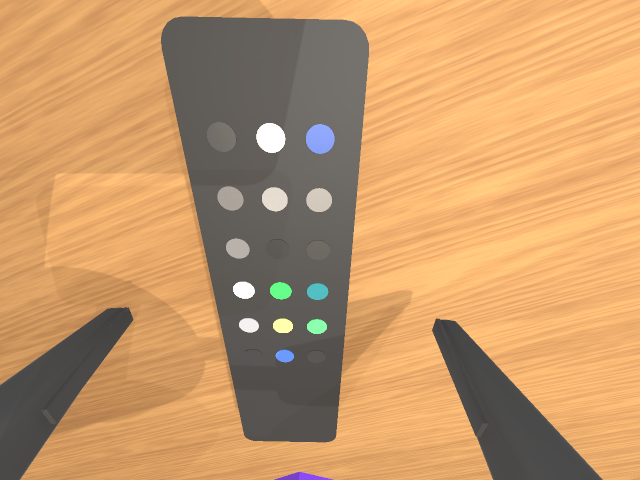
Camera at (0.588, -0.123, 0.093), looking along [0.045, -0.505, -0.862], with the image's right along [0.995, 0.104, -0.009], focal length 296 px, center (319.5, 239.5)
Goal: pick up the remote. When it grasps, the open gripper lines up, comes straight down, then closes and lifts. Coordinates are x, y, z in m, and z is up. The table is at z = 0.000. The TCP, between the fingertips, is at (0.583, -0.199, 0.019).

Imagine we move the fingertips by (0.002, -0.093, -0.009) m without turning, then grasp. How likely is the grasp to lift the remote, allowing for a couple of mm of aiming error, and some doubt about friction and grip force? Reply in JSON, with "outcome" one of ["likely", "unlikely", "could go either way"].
{"outcome": "unlikely"}

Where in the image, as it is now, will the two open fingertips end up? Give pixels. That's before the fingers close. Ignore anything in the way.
(184, 430) and (380, 436)

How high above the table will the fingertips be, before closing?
0.010 m
